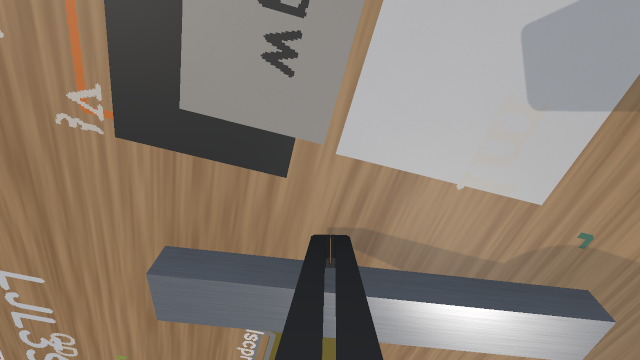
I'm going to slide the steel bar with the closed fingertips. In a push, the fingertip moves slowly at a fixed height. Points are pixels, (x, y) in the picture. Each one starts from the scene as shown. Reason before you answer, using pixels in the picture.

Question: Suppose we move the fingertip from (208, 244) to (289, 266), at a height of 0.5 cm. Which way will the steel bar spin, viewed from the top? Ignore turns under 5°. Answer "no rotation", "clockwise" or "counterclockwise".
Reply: Center of mass: (375, 305)
Looking along the push, its line passes 0.6 cm left of the center of mass.
The fingertip meets that side 77° from head-on, so it slides along it, and the force ends up near the center of mass.
Answer: no rotation

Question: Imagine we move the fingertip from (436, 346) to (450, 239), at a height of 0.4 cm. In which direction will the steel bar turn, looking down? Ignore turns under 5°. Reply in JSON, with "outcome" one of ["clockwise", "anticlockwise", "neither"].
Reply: Center of mass: (375, 305)
Looking along the push, its line passes 3.3 cm right of the center of mass.
Pushing on the right turns it counterclockwise.
Answer: {"outcome": "anticlockwise"}

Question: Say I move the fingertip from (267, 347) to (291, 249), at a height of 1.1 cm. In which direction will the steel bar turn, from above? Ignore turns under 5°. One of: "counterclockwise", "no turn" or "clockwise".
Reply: Center of mass: (375, 305)
Looking along the push, its line passes 4.5 cm left of the center of mass.
Pushing on the left turns it clockwise.
Answer: clockwise

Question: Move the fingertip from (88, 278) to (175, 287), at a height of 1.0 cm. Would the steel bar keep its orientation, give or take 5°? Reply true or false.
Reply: Center of mass: (375, 305)
The line of the push goes through the center of mass.
That leaves almost no lever to turn it.
Answer: true
